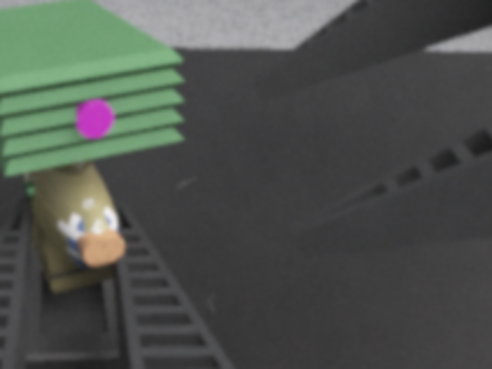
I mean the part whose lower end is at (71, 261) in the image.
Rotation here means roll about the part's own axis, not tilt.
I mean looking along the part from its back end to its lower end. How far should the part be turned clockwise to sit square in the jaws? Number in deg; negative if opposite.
16
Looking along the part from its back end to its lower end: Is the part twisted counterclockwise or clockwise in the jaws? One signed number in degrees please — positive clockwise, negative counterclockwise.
-16
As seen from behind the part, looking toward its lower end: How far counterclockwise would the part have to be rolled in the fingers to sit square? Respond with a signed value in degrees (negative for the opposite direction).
-16
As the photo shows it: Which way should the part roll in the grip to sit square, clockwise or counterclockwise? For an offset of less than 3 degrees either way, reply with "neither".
clockwise
